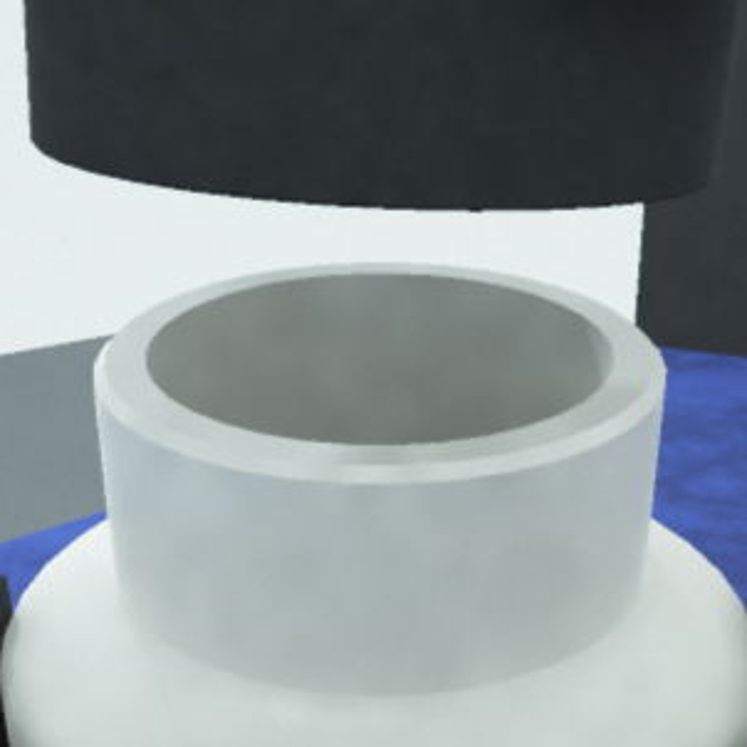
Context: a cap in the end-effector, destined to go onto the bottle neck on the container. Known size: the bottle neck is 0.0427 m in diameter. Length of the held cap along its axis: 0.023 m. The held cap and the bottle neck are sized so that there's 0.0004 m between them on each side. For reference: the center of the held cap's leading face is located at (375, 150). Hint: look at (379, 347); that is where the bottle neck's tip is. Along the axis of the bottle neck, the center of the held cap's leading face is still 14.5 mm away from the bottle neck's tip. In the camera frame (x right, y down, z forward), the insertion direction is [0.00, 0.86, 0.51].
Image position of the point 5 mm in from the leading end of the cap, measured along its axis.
(378, 75)
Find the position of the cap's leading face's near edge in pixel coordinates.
(377, 210)
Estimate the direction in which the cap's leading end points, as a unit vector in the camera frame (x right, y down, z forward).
[-0.05, 0.91, 0.42]
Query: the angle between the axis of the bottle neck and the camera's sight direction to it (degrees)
69°
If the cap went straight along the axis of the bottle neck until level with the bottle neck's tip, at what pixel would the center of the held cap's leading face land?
(375, 346)
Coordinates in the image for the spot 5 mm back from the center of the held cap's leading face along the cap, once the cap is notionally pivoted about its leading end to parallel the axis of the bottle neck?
(375, 76)
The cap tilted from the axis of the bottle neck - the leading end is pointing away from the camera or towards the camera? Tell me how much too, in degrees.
towards, 6°
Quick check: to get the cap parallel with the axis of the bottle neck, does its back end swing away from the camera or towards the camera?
towards
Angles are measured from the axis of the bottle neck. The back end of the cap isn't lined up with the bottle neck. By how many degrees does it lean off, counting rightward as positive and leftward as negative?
+3°
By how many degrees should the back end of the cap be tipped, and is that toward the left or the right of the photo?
3°, toward the left.
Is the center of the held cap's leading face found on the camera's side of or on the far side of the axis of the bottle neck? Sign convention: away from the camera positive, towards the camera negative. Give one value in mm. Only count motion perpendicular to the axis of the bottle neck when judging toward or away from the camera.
0
